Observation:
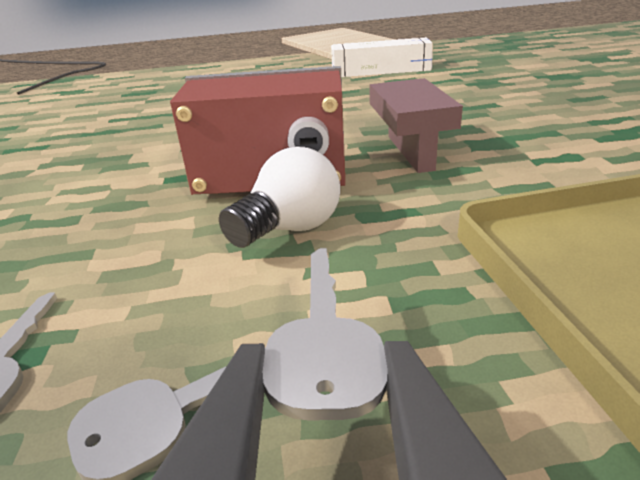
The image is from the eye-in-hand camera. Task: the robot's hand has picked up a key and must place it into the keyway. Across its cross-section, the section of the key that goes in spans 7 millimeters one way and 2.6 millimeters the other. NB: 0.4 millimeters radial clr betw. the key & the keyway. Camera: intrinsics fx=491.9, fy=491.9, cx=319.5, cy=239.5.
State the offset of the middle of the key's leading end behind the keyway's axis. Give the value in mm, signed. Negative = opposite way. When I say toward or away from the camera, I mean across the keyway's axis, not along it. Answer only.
4.9
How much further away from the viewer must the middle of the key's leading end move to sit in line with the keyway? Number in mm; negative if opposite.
-4.9
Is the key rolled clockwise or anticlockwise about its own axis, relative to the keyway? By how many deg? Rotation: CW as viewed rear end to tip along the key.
Clockwise, 2.6°
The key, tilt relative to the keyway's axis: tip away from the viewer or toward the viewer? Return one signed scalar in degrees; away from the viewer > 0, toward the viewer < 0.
0.0
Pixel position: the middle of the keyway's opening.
x=308, y=141
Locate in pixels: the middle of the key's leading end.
x=322, y=252
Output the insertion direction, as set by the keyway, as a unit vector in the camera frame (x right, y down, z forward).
[-0.01, -0.54, 0.84]
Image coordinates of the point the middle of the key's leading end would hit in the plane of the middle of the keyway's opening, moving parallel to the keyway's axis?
x=321, y=151
